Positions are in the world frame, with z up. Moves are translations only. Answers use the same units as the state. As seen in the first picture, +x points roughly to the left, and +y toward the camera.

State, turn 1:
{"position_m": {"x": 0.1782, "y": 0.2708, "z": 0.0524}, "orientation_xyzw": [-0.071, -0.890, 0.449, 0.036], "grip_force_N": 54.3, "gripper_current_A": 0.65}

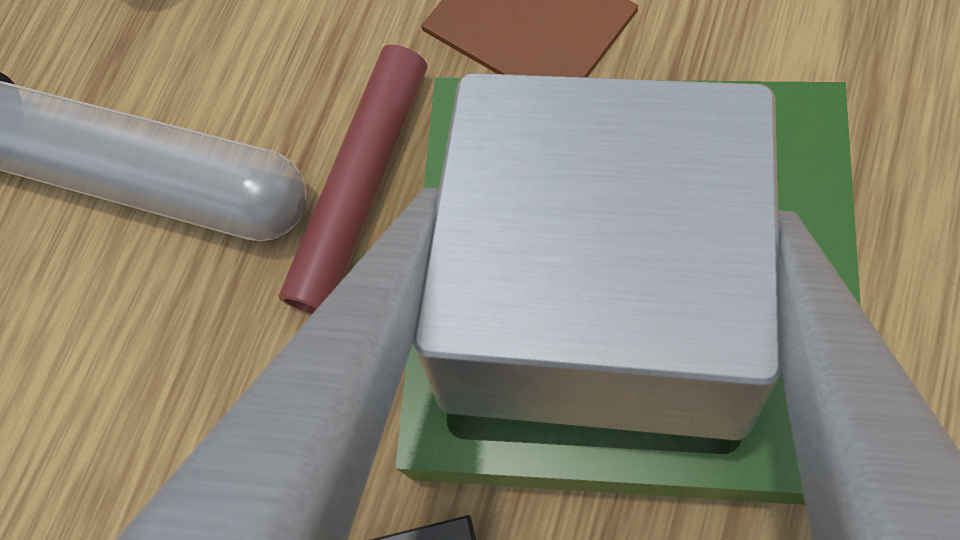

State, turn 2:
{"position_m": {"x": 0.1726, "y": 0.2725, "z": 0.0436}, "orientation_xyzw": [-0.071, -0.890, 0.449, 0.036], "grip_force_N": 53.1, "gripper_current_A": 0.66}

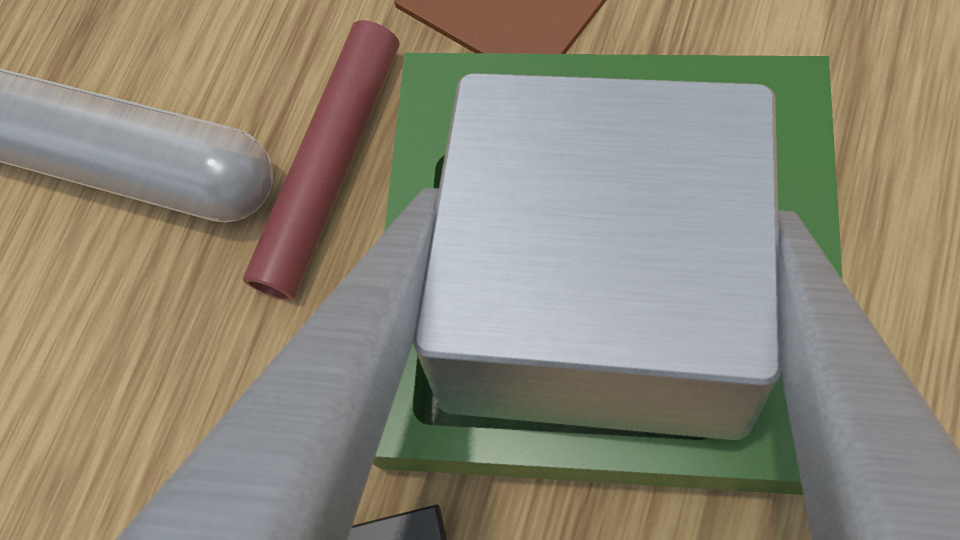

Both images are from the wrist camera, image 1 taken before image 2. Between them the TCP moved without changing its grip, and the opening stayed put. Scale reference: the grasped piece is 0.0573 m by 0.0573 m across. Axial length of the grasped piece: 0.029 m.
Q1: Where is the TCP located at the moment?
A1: {"x": 0.1726, "y": 0.2725, "z": 0.0436}
